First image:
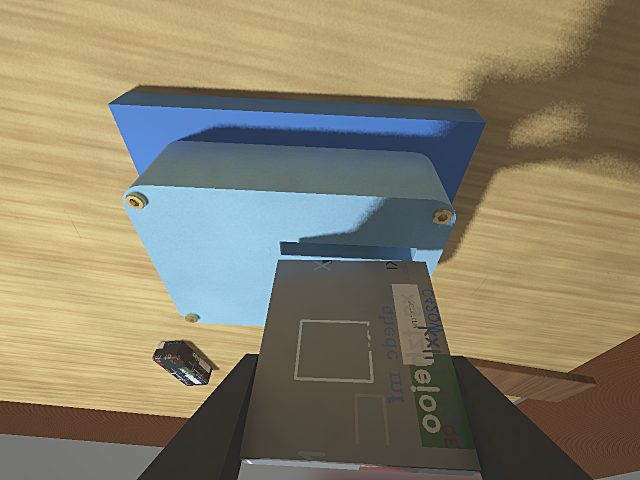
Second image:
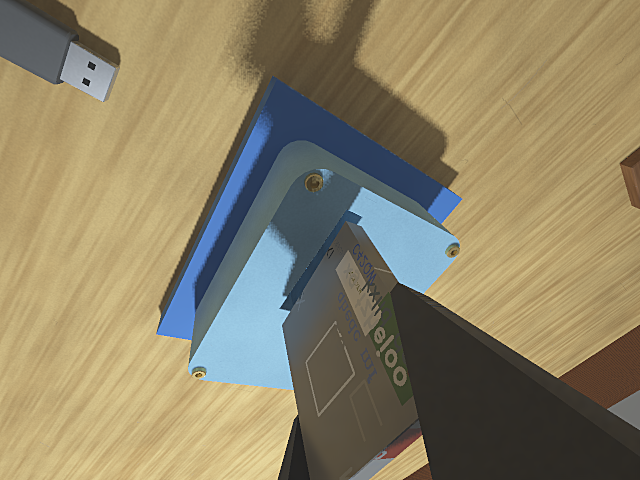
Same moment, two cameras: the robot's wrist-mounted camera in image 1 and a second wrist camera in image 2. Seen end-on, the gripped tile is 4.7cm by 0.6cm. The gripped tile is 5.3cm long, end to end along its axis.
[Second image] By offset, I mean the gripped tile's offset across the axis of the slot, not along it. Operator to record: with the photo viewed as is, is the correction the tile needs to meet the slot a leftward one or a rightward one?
Rightward

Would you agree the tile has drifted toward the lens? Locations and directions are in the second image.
Yes

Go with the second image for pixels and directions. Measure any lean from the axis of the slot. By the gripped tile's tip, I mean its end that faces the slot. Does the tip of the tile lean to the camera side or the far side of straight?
It leans to the camera side, by 2°.

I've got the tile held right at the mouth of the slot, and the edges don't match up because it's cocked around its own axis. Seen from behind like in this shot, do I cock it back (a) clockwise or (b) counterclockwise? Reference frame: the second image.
a

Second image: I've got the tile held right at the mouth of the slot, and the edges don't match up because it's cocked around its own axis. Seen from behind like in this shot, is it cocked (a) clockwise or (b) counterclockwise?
b

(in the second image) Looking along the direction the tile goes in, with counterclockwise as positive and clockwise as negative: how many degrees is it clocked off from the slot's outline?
4°
